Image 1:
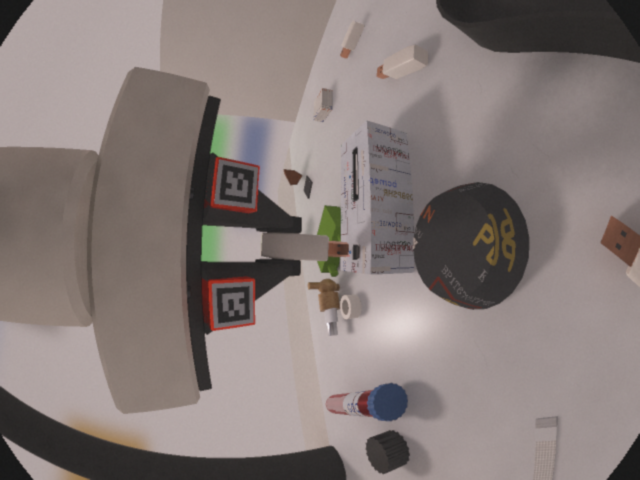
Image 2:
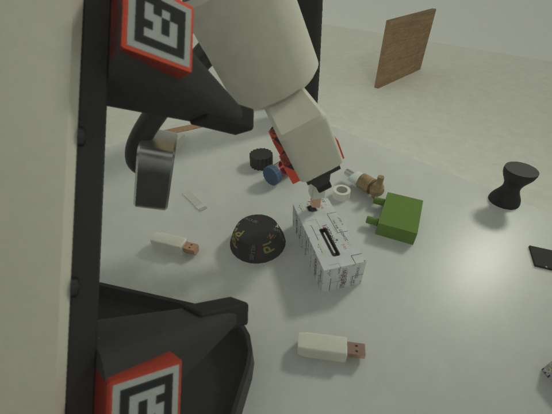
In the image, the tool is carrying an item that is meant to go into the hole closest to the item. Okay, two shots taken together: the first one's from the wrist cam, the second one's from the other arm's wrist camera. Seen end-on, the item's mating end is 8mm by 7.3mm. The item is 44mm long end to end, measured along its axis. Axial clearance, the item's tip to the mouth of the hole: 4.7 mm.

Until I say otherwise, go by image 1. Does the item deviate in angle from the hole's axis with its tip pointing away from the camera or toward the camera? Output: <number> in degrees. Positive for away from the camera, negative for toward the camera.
-2

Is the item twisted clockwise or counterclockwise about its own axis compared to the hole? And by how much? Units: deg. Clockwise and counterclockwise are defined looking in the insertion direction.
Hard to tell from this view: probably between 9° clockwise and 19° counterclockwise. I'd look again from closer, or from another side.

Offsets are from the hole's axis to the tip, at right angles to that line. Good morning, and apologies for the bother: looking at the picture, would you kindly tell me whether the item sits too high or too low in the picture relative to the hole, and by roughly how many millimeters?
Too high, by 1.3 mm

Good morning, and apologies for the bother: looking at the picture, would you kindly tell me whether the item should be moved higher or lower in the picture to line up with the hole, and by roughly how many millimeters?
Lower, by 1.3 mm

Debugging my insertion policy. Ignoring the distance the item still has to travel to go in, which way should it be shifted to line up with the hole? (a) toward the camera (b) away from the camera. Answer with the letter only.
a

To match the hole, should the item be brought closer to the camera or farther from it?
Closer

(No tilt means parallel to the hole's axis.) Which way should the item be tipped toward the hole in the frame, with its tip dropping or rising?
rising
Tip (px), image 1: [346, 249]
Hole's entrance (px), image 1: [356, 252]
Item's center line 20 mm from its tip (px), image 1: [309, 247]
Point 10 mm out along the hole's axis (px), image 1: [338, 251]
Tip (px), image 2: [314, 204]
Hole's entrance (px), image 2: [311, 208]
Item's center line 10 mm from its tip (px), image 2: [315, 196]
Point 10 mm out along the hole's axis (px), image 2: [312, 199]
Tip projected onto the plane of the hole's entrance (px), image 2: [314, 208]
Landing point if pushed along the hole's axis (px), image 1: [354, 249]

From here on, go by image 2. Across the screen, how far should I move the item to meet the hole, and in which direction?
2.5 mm to the left

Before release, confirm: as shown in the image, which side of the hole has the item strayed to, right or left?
Right
